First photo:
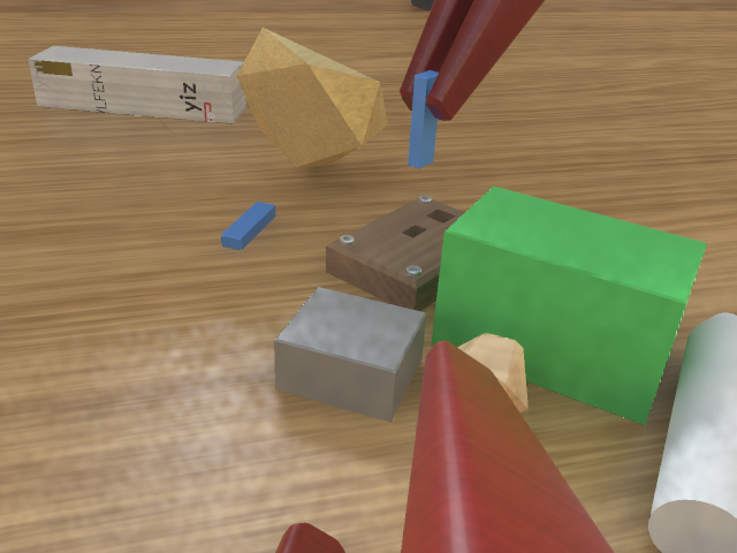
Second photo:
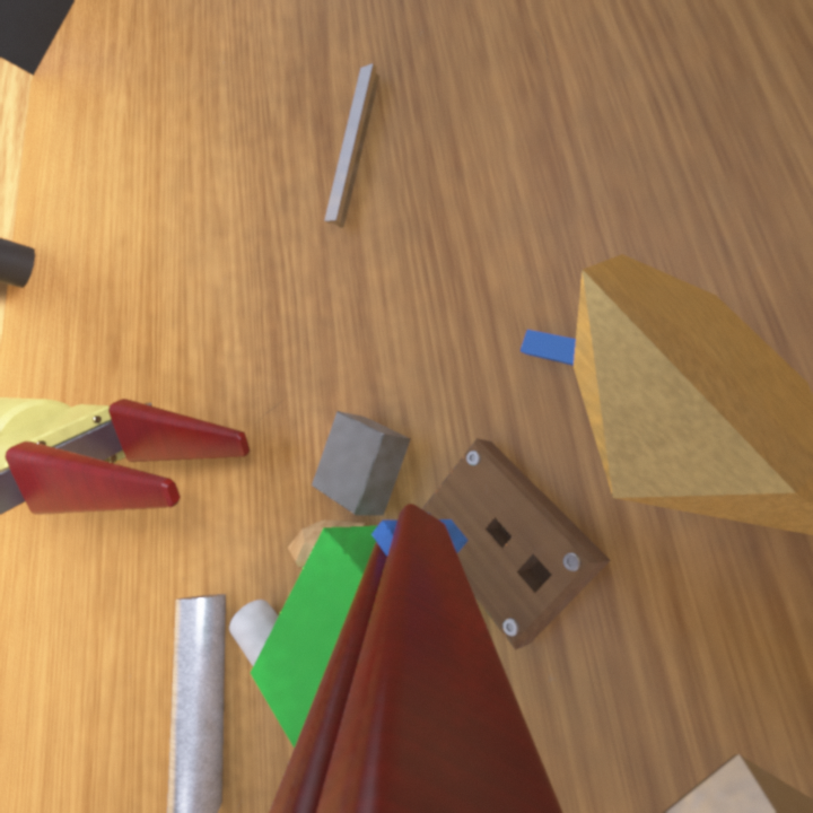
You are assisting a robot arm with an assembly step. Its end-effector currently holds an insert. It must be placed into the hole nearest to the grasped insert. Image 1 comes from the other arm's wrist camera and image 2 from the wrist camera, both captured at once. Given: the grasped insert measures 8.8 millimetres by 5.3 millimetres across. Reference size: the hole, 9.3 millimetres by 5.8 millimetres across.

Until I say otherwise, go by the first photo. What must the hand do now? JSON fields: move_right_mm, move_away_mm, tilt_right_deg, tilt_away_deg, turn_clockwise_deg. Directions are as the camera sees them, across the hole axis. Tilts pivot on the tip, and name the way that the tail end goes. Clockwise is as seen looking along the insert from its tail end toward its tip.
{"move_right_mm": 0.0, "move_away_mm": -0.1, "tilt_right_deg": 0, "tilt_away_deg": 0, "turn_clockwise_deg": 0}
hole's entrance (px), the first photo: (414, 230)
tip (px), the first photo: (420, 163)
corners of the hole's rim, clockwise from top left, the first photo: (401, 232), (415, 224), (427, 229), (413, 237)
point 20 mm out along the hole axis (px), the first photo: (418, 184)
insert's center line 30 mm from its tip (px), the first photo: (427, 84)
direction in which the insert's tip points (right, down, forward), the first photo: [-0.05, 0.85, 0.53]
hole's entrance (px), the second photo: (498, 532)
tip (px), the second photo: (455, 535)
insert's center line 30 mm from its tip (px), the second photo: (393, 539)
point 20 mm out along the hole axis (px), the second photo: (468, 534)
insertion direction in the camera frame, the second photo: [0.62, 0.16, 0.77]
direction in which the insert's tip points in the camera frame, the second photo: [0.62, 0.16, 0.77]
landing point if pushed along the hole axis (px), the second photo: (498, 533)
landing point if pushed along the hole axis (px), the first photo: (414, 230)
